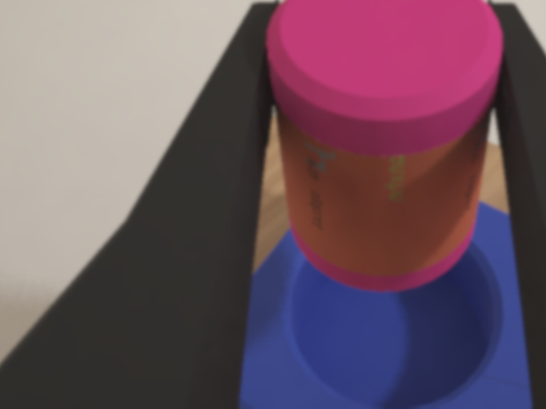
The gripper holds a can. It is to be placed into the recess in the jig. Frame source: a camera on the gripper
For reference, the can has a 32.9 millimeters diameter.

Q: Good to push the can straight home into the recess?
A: Yes. It's lined up and straight, so slide it straight in.

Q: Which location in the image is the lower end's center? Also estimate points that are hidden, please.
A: (381, 212)

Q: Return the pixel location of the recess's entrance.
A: (391, 299)

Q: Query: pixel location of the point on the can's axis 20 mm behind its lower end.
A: (382, 139)

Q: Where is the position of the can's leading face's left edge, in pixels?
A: (301, 209)

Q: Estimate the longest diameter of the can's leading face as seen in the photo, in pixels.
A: 162

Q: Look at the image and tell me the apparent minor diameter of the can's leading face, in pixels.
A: 137

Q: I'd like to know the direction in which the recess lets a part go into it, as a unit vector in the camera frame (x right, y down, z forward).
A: [0.02, 0.75, 0.66]

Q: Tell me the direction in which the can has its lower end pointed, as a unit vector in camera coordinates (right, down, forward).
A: [0.02, 0.75, 0.66]

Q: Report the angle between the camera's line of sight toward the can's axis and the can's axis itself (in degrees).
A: 35

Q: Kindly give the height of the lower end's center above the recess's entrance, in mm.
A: 32.4

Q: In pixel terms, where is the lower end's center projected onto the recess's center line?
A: (394, 207)

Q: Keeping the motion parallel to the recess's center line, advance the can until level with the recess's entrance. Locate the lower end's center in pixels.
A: (380, 303)
